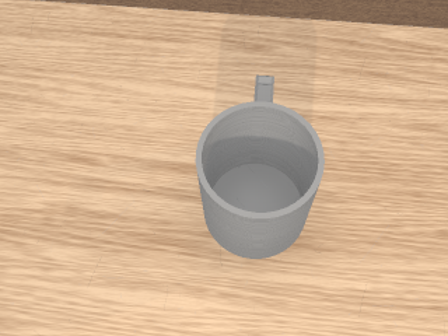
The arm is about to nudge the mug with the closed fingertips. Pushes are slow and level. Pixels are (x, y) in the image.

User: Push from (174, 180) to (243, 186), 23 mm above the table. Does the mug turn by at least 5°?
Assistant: No
